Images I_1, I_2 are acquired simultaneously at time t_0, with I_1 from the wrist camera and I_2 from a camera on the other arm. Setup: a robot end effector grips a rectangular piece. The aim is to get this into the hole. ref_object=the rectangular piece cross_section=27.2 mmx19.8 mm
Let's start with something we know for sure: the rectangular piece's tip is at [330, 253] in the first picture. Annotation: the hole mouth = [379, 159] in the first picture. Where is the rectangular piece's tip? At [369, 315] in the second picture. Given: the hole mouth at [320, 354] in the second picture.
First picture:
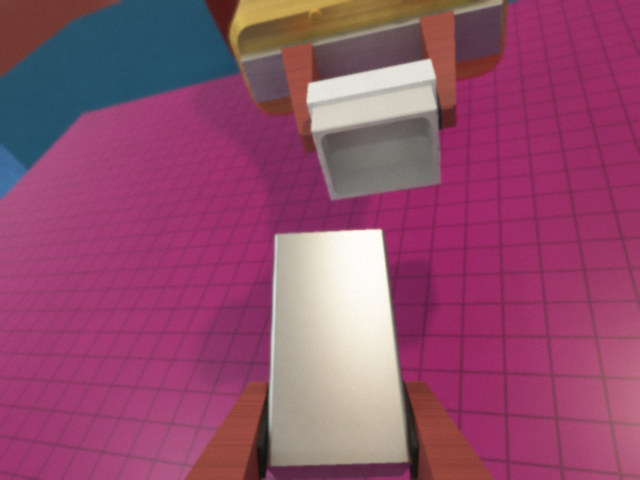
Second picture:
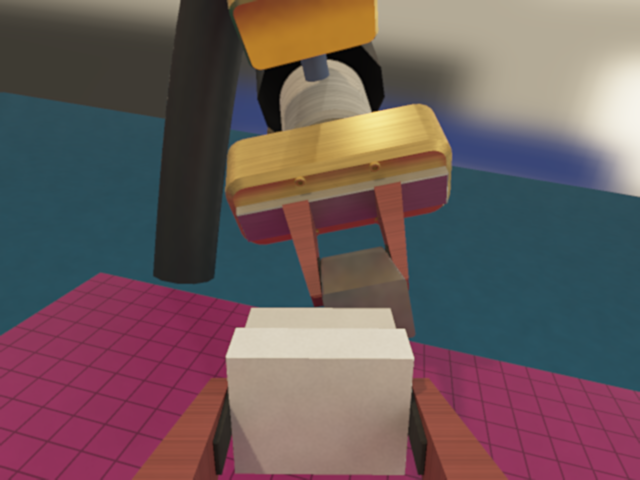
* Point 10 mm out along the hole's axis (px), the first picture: [381, 181]
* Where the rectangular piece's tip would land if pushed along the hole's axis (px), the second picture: [379, 371]
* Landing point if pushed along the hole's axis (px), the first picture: [331, 180]
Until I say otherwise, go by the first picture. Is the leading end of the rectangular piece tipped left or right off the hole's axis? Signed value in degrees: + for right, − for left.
-2
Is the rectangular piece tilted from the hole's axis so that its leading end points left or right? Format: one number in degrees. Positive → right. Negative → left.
-2
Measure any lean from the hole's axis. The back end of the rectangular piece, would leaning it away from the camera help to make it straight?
No
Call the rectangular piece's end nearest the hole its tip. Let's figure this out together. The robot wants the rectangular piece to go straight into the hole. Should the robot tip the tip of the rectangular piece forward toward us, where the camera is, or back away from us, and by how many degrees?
Back away from us, 9 degrees.
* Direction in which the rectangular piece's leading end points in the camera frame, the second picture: [0.01, 0.19, -0.98]
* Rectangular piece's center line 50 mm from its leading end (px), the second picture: [356, 275]
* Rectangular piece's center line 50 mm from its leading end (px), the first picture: [338, 462]
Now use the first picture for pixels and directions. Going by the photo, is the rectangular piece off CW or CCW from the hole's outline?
It's off 11° CW.
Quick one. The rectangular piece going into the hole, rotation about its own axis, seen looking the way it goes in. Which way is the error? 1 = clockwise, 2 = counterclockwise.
1
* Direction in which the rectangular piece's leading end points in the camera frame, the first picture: [-0.02, -0.83, 0.56]
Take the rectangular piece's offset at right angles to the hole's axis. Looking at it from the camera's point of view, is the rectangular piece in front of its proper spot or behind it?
behind
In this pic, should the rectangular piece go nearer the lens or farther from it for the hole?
Nearer
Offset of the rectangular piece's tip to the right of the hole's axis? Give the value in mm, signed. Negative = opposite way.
-14.4
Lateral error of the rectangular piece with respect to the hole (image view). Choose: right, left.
Left
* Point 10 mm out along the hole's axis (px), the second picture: [321, 333]
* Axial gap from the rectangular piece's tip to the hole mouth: 29.5 mm
